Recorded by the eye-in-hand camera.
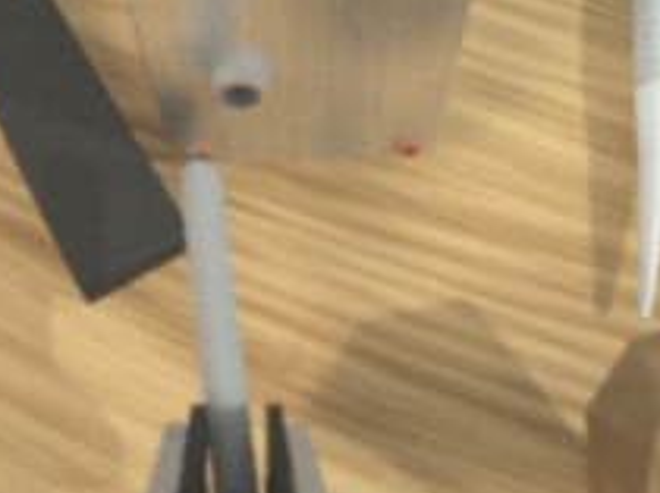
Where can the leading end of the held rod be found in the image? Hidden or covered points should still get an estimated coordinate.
(198, 161)
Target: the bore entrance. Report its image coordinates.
(240, 96)
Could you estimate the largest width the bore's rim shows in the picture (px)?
43 px
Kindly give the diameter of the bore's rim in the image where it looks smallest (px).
23 px
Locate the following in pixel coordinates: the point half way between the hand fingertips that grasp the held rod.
(236, 467)
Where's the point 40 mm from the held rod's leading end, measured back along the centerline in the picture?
(226, 407)
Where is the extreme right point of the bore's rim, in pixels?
(261, 97)
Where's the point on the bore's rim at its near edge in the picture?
(240, 84)
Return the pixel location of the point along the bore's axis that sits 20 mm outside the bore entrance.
(239, 215)
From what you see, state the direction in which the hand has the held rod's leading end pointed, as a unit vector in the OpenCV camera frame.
[-0.13, -0.83, 0.55]
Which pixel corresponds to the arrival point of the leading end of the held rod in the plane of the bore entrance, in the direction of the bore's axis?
(199, 128)
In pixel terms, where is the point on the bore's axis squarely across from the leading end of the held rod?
(240, 131)
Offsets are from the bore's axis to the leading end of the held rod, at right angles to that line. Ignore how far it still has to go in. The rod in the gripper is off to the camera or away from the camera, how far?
Away from the camera, 9.8 mm.
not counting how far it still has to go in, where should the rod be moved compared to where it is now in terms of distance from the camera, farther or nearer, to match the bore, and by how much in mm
nearer, 9.8 mm
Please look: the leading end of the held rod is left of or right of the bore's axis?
Left
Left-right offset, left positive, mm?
6.3 mm
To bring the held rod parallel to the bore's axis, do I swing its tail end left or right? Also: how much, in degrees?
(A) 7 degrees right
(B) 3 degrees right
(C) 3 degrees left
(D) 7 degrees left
D
